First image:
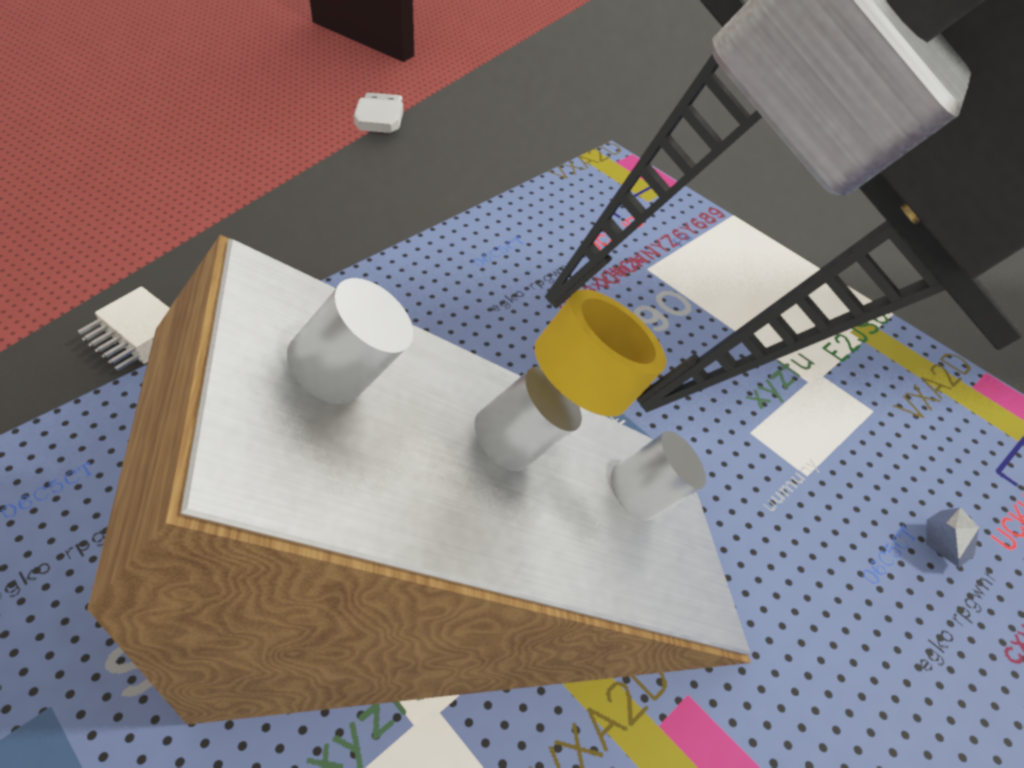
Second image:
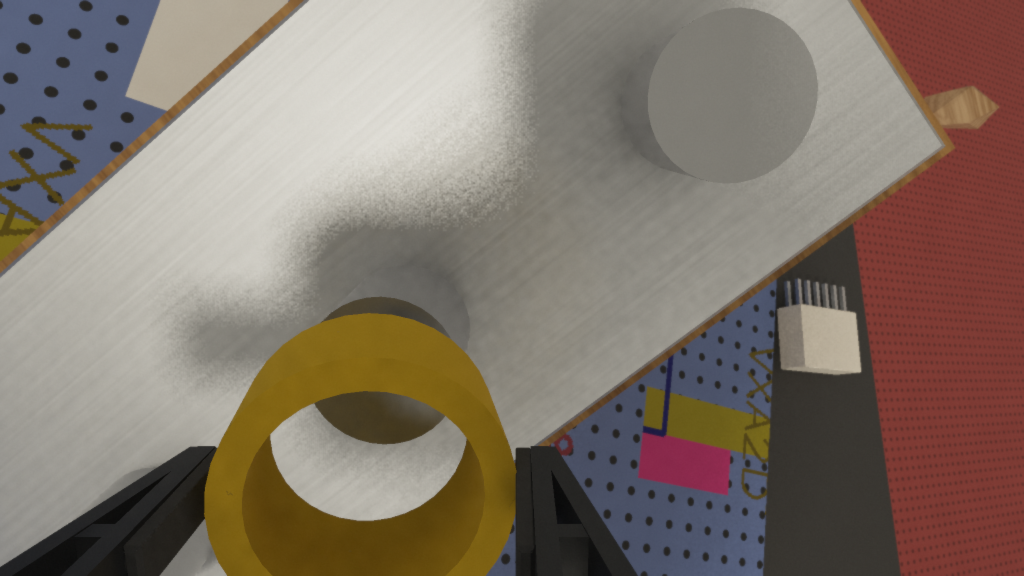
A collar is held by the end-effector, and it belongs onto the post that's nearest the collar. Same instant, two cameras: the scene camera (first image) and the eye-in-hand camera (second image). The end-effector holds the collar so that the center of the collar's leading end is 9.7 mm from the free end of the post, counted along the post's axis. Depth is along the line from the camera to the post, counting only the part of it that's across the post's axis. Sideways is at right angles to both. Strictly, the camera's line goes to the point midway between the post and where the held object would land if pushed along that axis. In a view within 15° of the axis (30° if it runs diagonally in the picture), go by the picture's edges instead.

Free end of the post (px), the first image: [554, 398]
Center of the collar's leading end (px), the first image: [581, 374]
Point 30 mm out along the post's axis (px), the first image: [627, 340]
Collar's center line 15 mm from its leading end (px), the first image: [611, 339]
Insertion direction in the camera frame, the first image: [-0.65, 0.55, 0.53]
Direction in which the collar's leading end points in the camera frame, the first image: [-0.53, 0.67, 0.53]
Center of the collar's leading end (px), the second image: [371, 433]
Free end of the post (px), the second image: [382, 372]
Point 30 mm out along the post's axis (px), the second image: [330, 468]
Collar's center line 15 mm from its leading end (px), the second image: [367, 487]
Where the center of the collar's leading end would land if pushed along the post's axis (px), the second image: [384, 405]
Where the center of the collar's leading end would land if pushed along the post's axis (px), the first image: [559, 391]
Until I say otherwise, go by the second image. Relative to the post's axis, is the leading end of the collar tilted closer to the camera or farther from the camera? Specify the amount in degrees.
Farther, 4.6 degrees
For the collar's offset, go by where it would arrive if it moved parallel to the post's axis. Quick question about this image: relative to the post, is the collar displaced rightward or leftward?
It's displaced rightward.
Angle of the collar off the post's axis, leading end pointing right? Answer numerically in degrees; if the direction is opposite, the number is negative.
-8.7
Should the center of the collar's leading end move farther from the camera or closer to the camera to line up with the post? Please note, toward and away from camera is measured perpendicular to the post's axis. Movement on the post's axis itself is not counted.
Closer
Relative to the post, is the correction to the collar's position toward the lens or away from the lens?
Toward the lens
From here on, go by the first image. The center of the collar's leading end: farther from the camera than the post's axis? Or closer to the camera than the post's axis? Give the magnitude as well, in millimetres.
Farther, 5.2 mm
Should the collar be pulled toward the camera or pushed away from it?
pulled
